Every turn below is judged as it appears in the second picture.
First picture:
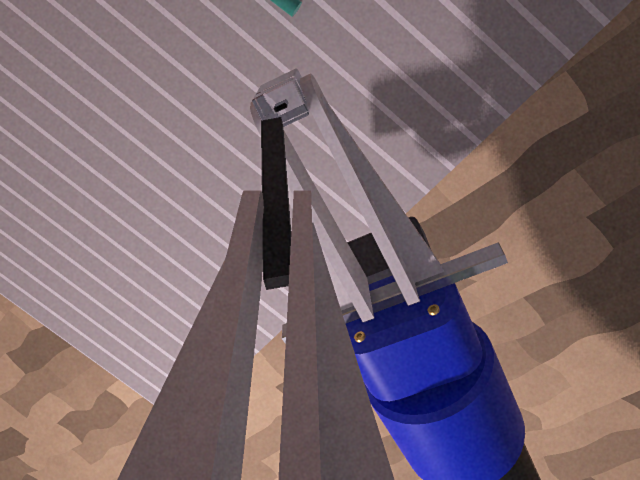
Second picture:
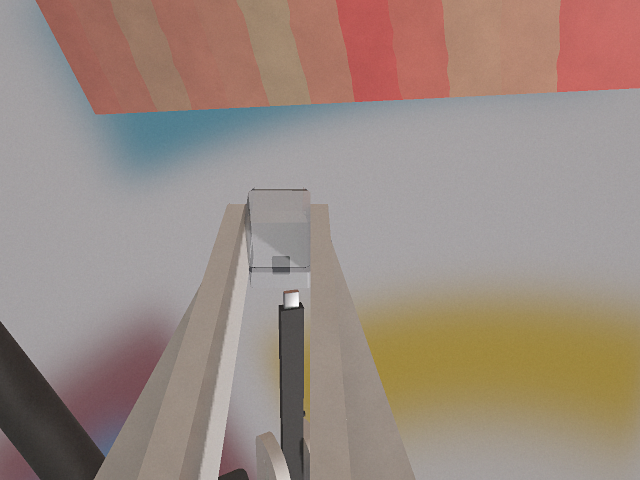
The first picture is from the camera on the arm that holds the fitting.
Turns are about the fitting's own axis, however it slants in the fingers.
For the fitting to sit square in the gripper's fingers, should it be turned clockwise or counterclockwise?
counterclockwise
